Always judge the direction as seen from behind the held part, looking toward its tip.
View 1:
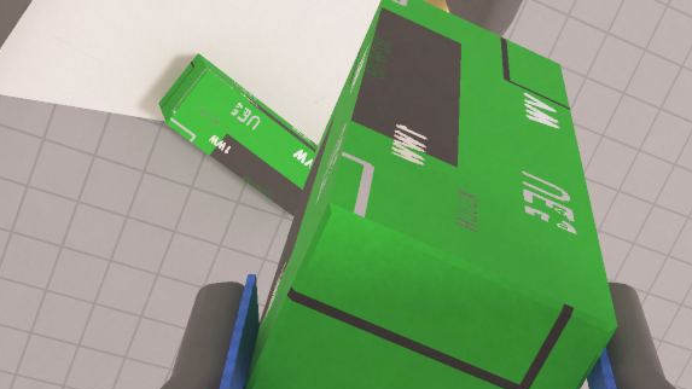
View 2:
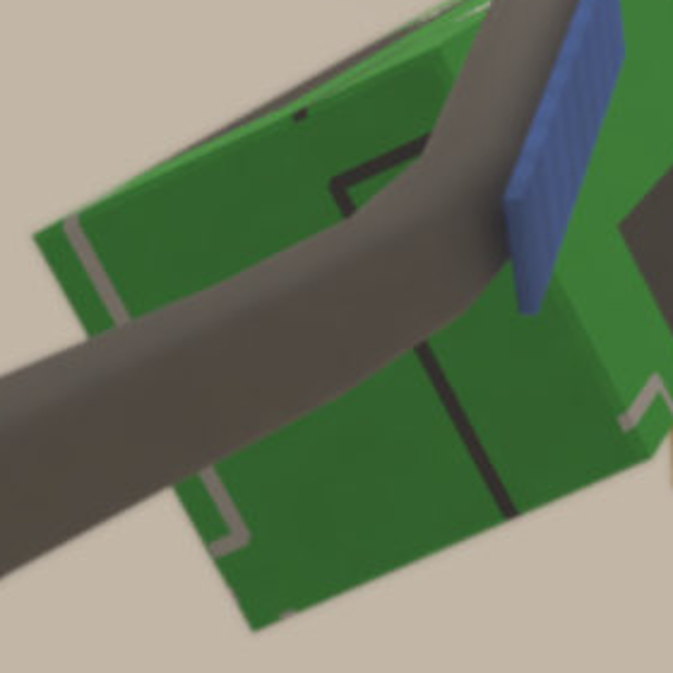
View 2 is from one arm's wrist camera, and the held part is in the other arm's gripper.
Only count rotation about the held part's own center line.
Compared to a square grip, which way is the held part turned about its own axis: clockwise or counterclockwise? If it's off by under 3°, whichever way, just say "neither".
clockwise
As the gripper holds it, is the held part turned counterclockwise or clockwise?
clockwise
